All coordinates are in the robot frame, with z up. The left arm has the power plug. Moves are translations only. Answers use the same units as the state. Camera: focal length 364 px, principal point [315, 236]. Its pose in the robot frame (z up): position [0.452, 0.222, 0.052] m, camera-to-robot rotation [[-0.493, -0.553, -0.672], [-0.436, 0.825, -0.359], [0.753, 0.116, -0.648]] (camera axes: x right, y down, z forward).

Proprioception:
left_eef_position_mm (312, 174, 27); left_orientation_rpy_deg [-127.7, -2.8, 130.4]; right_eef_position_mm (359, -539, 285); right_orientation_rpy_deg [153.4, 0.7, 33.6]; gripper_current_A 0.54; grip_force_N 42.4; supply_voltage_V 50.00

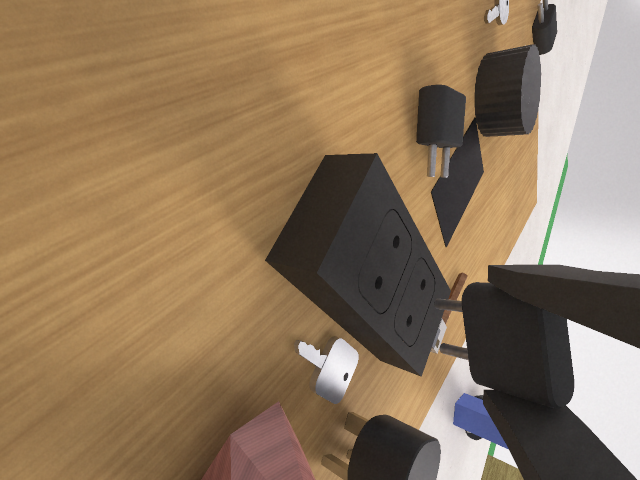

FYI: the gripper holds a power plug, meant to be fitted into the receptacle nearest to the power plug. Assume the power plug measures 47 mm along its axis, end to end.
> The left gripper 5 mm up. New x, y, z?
(312, 174, 32)
